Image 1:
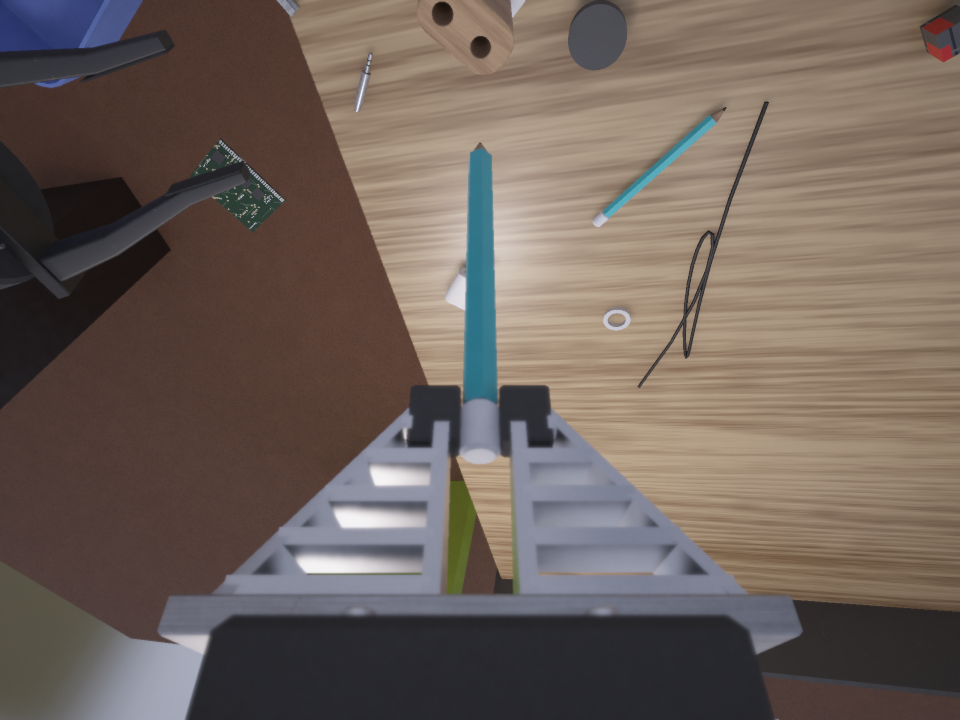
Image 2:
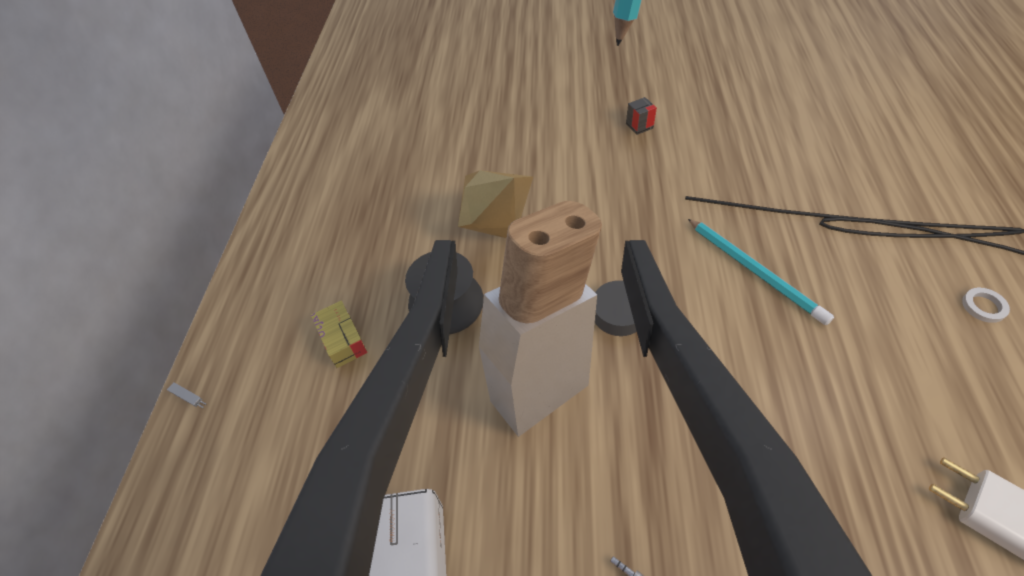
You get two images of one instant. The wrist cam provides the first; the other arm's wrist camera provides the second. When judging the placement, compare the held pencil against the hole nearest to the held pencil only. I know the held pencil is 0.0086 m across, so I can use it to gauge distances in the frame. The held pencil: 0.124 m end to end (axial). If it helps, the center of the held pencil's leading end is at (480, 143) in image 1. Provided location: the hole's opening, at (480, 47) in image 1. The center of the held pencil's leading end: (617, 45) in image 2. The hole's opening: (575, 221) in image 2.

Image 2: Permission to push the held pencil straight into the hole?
Yes. It's lined up and straight, so slide it straight in.
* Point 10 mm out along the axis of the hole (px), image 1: (480, 56)
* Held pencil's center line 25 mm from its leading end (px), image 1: (480, 183)
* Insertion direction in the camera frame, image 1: [0.00, -0.78, 0.62]
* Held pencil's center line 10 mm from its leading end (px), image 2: (624, 16)
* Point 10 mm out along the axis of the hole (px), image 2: (579, 204)
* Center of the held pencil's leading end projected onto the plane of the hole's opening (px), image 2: (575, 222)
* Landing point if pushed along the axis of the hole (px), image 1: (480, 47)
